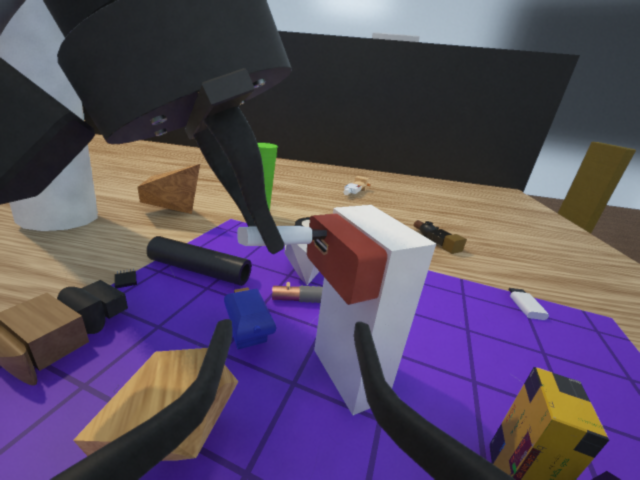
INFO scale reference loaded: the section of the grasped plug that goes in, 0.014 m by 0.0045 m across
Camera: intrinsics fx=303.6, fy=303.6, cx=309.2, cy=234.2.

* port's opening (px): (320, 244)
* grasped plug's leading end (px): (320, 234)
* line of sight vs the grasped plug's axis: 61°
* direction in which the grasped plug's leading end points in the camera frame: [0.89, -0.03, 0.45]
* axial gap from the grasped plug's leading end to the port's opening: 1.4 mm
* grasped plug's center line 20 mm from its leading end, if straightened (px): (282, 238)
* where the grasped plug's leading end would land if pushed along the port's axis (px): (322, 233)
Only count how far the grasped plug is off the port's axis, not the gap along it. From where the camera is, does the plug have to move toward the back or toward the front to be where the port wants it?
back
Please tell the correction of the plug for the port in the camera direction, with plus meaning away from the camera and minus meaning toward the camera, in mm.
+4.6 mm
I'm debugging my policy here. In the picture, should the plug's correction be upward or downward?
Downward
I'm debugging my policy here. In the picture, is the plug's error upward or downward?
Upward
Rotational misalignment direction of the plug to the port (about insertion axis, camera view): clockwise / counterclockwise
counterclockwise
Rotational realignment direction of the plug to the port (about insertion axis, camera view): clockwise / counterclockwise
clockwise
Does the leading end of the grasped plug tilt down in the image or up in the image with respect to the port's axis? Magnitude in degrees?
4° down
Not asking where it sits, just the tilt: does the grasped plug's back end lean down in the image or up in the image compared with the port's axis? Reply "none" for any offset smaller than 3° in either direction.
up
